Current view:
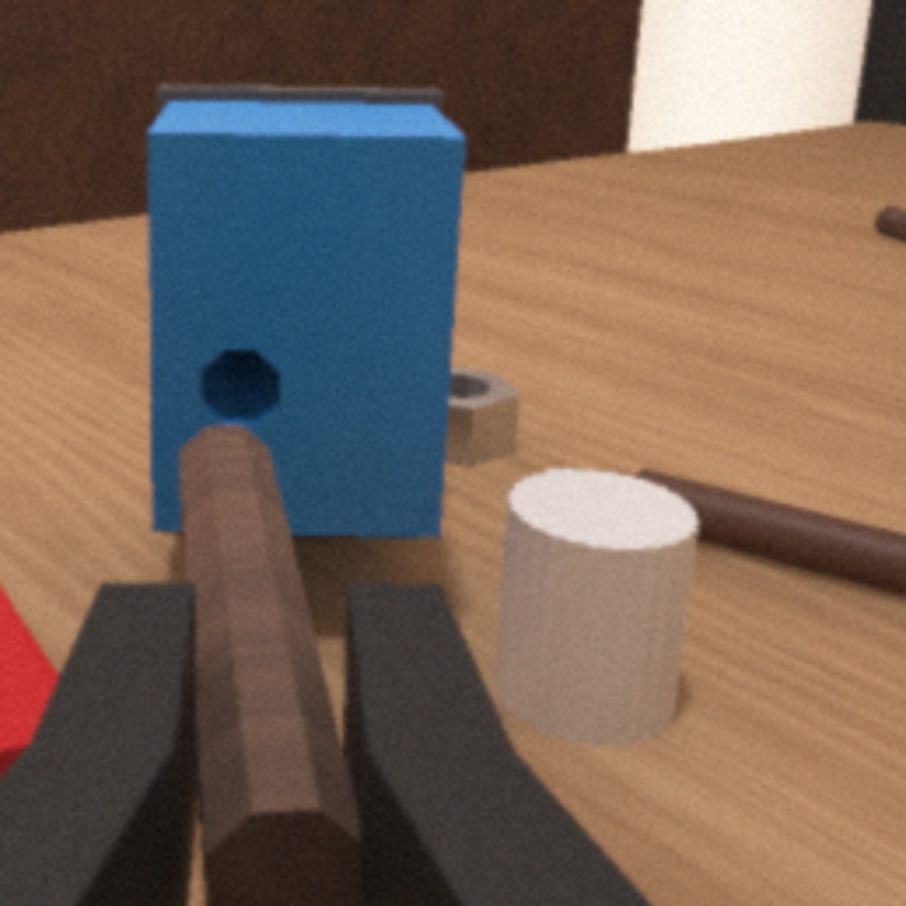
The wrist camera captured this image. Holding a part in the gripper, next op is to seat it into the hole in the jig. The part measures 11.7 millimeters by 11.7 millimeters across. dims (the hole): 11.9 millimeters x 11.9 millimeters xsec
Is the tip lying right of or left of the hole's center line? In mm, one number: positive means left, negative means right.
1

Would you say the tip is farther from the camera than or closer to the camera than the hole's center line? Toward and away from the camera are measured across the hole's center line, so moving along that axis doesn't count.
farther

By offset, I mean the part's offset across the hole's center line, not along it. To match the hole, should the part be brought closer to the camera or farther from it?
Closer

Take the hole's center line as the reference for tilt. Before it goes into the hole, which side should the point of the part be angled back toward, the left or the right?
It should be angled back toward the right.

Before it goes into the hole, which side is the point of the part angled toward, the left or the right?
It's angled toward the left.

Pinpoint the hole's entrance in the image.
(240, 388)

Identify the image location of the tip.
(224, 467)

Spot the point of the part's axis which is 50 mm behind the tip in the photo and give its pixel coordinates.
(257, 688)

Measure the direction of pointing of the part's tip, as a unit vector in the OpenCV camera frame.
[-0.08, -0.28, 0.96]

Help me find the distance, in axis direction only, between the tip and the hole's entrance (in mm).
26 mm

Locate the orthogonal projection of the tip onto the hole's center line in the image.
(235, 455)

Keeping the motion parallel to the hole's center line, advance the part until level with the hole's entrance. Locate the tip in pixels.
(230, 398)
